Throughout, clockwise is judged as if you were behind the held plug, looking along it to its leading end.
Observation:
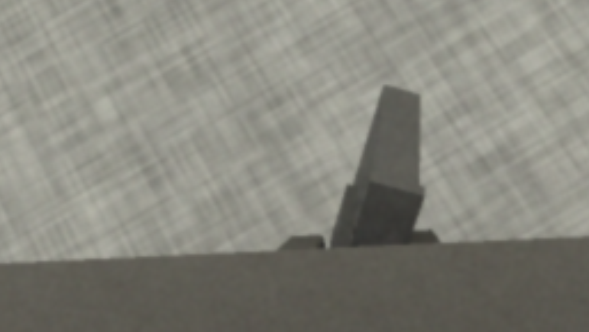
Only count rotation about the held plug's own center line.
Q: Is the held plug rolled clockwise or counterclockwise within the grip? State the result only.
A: Clockwise
